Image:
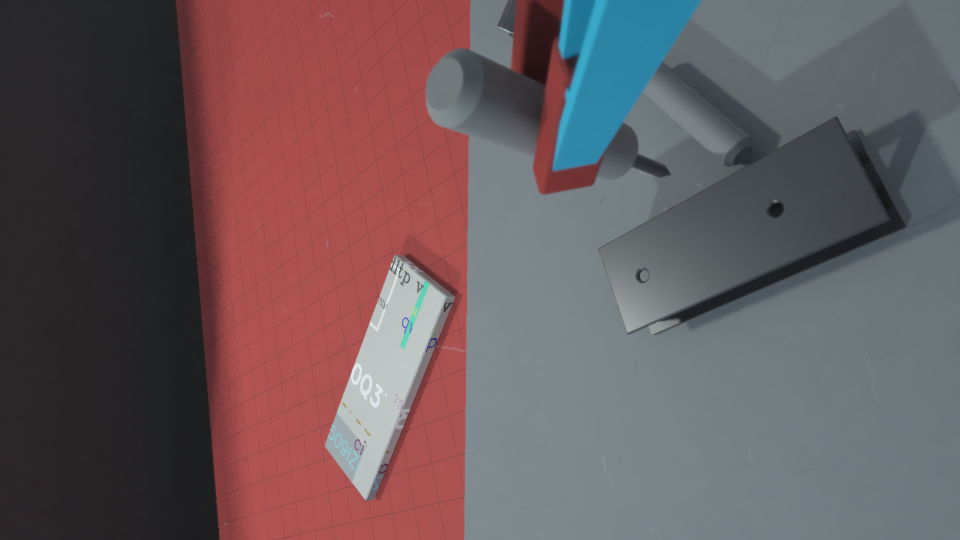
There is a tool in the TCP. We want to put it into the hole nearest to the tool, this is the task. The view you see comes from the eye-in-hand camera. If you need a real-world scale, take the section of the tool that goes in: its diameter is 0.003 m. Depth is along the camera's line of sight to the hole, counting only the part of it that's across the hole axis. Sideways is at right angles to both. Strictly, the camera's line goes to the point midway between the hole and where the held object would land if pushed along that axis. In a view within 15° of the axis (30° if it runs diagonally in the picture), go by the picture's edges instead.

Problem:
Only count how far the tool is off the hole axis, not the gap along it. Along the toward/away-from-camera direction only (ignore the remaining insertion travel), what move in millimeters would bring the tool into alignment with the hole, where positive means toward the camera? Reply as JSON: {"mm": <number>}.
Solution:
{"mm": -1}

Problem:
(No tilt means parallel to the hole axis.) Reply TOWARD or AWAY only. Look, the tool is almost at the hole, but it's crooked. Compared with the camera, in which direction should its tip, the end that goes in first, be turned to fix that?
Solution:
TOWARD

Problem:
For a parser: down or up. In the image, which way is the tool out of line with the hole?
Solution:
down
